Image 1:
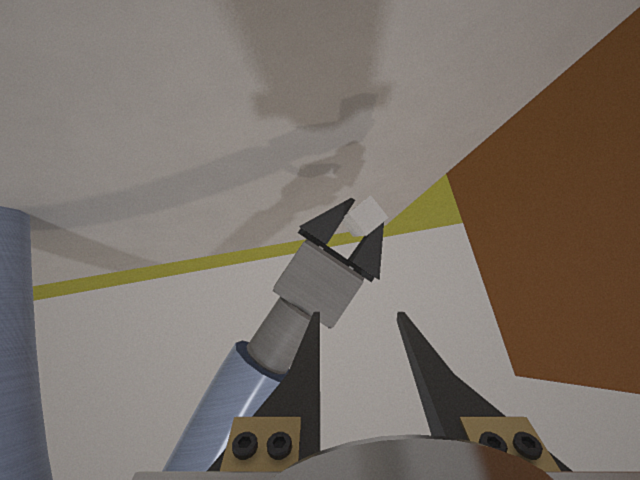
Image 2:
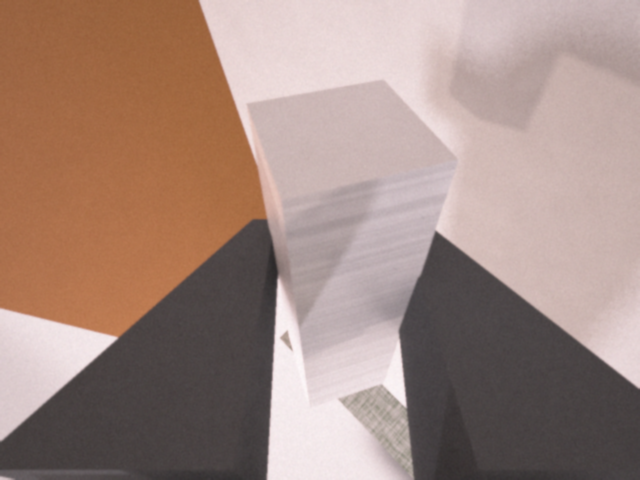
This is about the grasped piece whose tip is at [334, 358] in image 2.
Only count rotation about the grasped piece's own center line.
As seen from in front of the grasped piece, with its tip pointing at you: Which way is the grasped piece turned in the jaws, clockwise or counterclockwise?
clockwise
